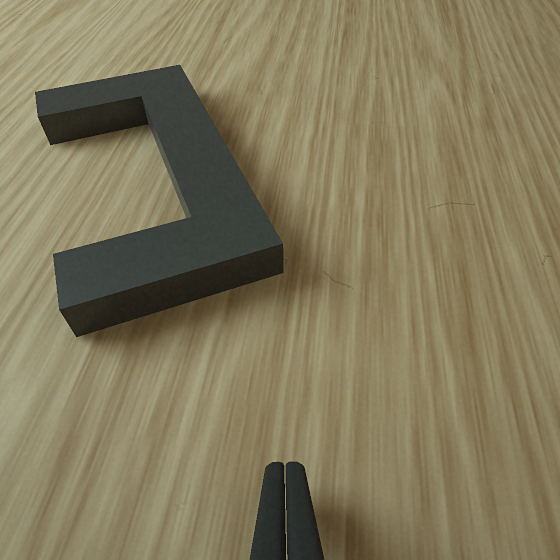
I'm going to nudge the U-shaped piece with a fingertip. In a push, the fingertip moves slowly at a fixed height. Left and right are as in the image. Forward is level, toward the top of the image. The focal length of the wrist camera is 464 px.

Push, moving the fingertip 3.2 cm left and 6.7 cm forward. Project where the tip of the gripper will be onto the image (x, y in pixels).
(180, 255)

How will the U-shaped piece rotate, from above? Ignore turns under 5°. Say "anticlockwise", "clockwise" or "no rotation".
no rotation

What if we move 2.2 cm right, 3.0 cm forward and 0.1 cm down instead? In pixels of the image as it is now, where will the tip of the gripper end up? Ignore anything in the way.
(368, 355)
